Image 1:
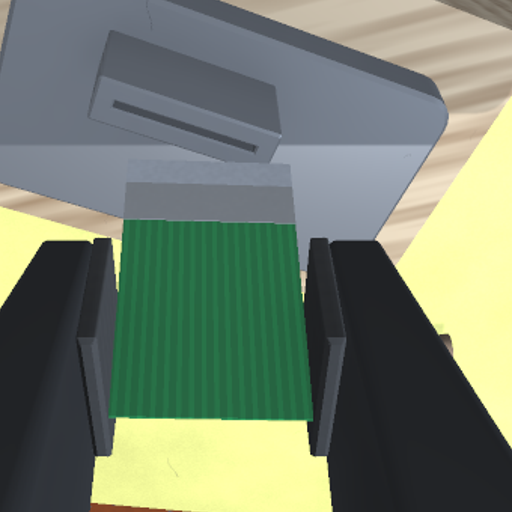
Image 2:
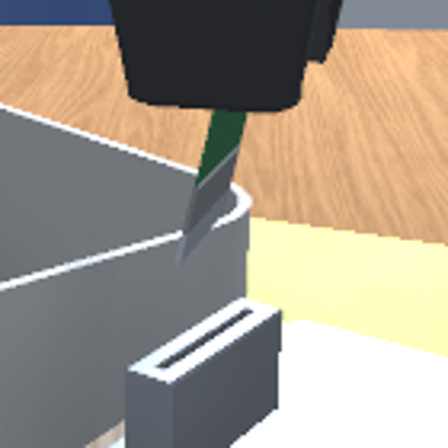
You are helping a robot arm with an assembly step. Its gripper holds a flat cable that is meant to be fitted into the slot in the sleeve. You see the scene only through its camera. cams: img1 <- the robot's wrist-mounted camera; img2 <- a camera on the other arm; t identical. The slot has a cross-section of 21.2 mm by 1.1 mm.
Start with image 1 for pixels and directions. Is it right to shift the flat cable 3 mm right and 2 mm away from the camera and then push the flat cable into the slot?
Not yet. That move goes the wrong way. Swing the flat cable's back end 12 deg towards the camera, pivoting on its tip. Roll it 17 deg clockwise, as seen from its back end. Shift the flat cable 3 mm left and 2 mm away from the camera. Then slide it straight in.
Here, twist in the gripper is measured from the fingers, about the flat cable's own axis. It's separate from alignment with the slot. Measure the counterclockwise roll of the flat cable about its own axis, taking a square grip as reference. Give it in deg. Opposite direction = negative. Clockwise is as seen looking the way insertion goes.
-3
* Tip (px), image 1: [209, 163]
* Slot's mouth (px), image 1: [185, 128]
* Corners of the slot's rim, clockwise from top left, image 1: [114, 101], [256, 147], [253, 153], [112, 108]
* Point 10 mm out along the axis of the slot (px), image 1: [183, 167]
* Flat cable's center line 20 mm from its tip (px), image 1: [210, 289]
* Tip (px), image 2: [200, 237]
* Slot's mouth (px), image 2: [208, 337]
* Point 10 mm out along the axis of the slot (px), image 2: [209, 264]
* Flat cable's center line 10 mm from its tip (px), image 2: [218, 163]
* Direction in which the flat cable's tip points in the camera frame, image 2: [-0.21, 0.88, 0.42]
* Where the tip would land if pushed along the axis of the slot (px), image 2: [198, 324]
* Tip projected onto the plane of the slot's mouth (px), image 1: [209, 115]
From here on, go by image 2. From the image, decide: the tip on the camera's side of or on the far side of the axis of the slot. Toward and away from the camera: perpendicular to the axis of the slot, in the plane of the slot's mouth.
Far side
